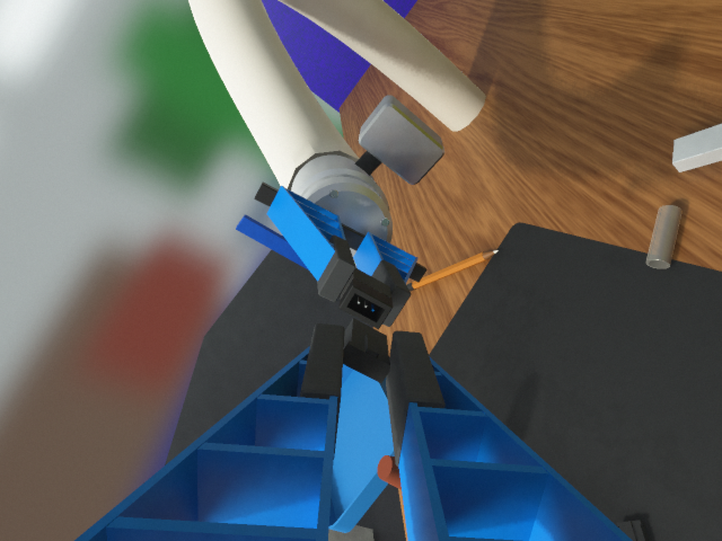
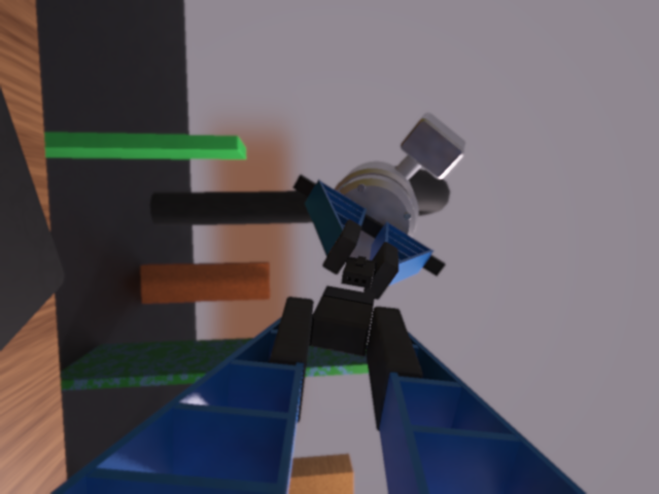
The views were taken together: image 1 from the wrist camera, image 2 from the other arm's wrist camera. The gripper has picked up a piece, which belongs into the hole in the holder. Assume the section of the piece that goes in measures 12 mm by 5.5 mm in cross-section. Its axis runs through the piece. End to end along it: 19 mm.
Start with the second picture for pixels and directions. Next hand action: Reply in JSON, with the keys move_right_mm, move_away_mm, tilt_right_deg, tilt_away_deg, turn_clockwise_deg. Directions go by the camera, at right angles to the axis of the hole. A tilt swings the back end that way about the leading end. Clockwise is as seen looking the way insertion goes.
{"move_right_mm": -0.1, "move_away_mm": 0.2, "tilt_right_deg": 0, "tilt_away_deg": 0, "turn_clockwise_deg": 0}
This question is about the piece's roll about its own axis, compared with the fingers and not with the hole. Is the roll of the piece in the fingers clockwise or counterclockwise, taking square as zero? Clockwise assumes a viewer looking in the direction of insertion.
clockwise
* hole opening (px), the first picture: [365, 308]
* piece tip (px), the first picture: [365, 333]
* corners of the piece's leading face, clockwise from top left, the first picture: [353, 317], [386, 335], [377, 349], [344, 331]
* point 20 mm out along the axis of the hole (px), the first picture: [365, 332]
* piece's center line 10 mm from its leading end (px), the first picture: [365, 348]
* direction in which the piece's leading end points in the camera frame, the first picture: [-0.01, -0.29, 0.96]
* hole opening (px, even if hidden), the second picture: [349, 302]
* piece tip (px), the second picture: [356, 280]
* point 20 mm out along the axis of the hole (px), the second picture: [355, 281]
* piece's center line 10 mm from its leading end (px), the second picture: [359, 271]
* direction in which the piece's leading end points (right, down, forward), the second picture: [-0.16, 0.27, -0.95]
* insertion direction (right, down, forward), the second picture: [-0.16, 0.27, -0.95]
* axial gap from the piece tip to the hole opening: 21 mm
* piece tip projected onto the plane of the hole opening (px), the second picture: [349, 302]
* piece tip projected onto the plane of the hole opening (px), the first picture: [365, 307]
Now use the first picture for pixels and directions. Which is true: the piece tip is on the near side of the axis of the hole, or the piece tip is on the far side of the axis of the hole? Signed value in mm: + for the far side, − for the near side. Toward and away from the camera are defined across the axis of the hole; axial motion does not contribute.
0
